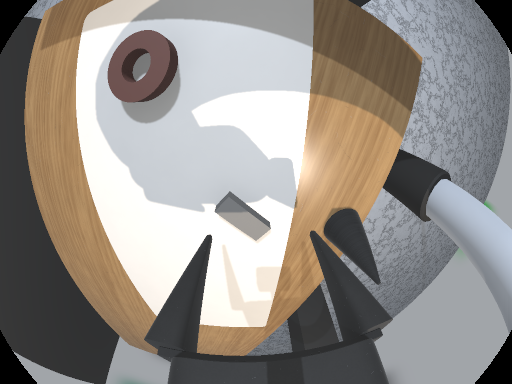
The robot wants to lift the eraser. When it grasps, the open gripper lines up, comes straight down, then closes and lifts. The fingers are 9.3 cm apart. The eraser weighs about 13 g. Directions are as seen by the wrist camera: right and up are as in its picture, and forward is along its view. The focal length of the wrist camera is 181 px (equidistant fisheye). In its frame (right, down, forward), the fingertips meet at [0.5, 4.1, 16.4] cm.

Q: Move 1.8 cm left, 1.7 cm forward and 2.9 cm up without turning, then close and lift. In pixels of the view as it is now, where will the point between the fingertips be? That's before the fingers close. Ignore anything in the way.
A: [243, 203]

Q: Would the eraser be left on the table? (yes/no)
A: yes

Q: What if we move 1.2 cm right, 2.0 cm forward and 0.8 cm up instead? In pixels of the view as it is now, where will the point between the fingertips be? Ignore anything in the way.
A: [272, 224]

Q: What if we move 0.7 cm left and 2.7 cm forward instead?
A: [254, 230]
